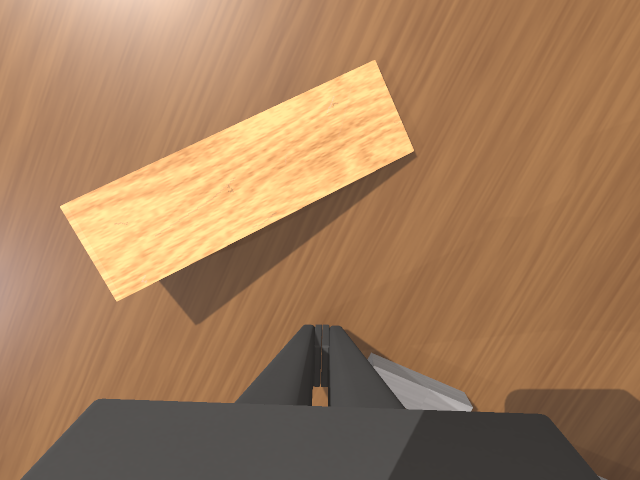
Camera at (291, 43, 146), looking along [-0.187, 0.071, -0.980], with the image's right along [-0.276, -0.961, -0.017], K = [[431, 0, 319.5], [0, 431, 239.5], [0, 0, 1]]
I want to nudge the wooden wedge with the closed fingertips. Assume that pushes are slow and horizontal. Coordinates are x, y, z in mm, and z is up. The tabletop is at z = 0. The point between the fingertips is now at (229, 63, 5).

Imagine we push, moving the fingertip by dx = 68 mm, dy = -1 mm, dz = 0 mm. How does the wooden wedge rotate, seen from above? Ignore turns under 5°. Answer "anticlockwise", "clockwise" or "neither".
anticlockwise

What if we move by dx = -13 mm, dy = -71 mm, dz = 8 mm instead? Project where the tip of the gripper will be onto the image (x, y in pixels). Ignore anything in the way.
(540, 334)
